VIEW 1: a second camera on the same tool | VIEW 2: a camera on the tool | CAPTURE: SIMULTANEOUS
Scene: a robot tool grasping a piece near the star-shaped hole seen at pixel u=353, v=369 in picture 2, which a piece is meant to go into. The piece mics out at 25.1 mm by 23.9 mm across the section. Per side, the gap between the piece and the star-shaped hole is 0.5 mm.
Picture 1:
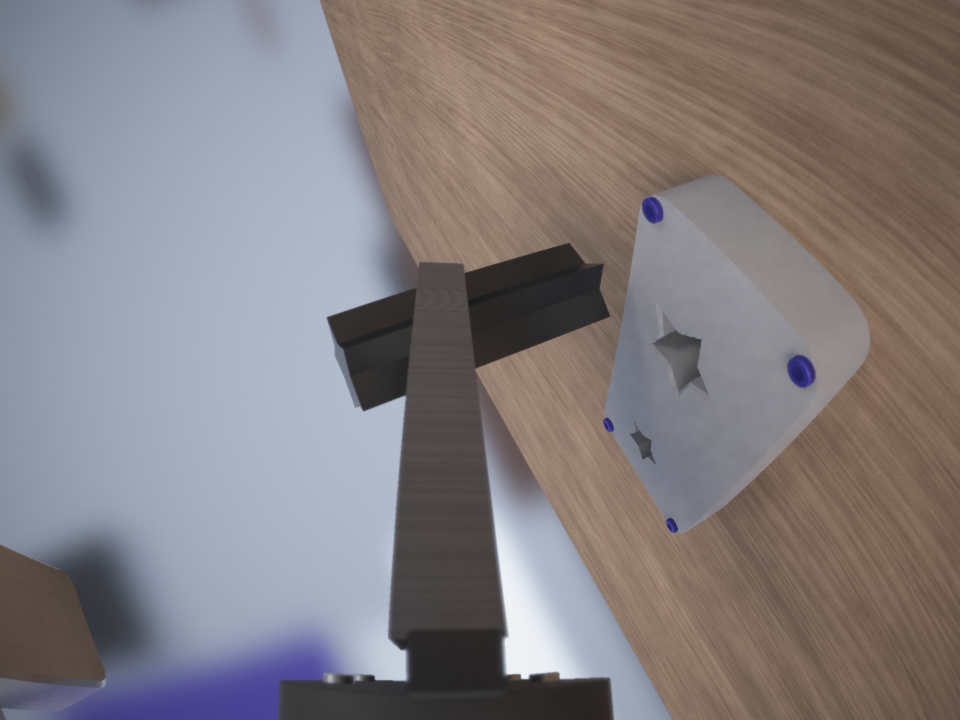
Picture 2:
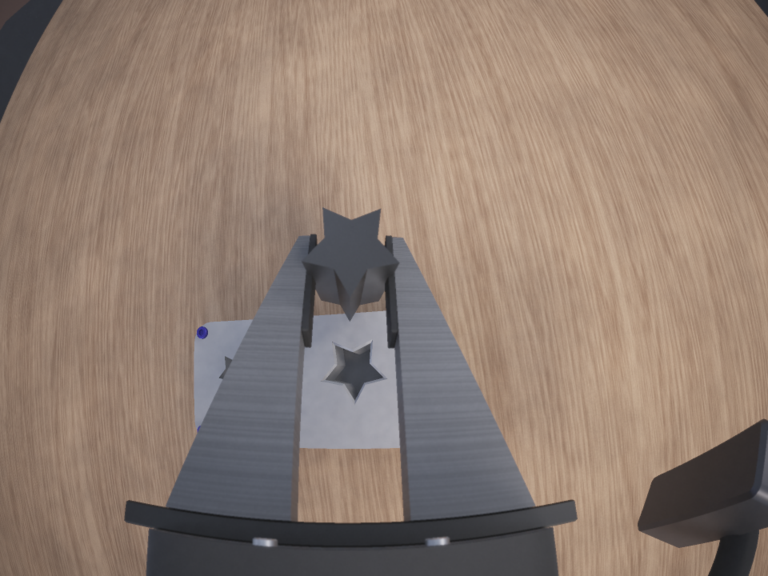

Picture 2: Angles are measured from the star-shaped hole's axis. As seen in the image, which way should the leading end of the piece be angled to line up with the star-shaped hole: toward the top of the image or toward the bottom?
bottom
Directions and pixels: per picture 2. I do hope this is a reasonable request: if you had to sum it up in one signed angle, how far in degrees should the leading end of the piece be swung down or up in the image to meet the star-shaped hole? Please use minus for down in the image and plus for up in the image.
-4°
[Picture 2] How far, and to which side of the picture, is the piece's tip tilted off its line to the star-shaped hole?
13° to the left
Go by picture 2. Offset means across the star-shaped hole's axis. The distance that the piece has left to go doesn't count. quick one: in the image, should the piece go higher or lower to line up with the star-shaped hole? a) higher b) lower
b
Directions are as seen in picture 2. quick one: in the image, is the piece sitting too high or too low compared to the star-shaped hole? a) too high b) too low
a
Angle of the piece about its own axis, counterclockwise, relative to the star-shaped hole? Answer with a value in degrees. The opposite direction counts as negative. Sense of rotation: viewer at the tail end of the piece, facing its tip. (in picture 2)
-3
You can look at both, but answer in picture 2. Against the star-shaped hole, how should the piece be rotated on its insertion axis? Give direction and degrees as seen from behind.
Anticlockwise 3°
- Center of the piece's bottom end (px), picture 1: (583, 285)
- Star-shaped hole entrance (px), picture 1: (677, 357)
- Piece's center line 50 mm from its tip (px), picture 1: (427, 338)
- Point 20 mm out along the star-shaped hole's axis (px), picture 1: (617, 388)
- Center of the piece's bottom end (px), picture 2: (350, 291)
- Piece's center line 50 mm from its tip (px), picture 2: (350, 266)
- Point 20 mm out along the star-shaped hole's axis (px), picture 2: (342, 367)
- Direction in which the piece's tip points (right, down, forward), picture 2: [-0.09, 0.17, 0.98]
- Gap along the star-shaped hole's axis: 10 mm
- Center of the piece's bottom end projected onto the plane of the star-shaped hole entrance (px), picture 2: (355, 296)
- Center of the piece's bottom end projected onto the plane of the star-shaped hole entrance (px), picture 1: (613, 272)
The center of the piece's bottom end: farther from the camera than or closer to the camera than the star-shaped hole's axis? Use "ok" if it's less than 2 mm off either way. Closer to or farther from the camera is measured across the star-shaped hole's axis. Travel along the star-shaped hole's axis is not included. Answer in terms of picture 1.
Farther
